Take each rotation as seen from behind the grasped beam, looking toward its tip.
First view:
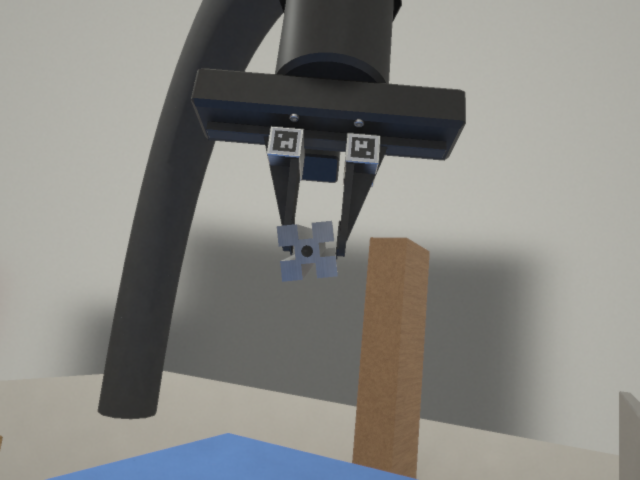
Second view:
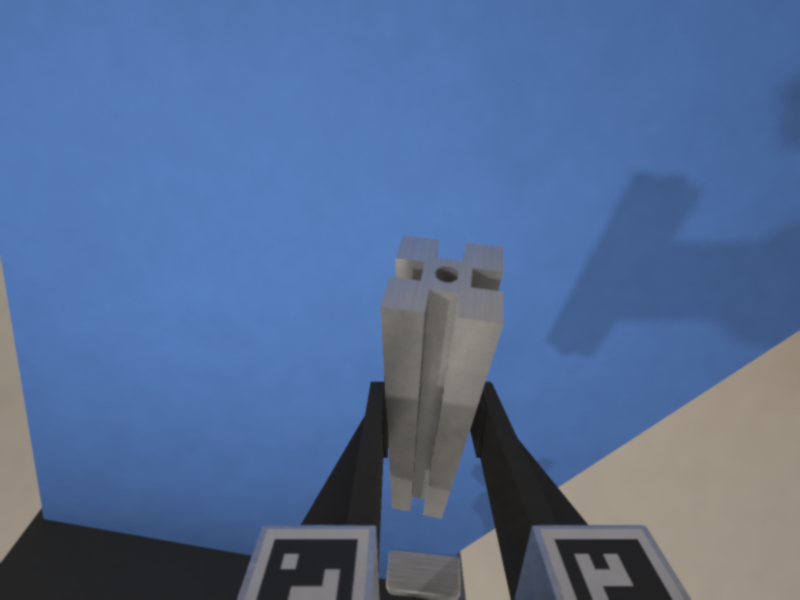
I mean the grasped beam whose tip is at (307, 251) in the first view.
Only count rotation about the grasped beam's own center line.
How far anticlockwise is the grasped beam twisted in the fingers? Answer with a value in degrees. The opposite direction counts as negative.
-11
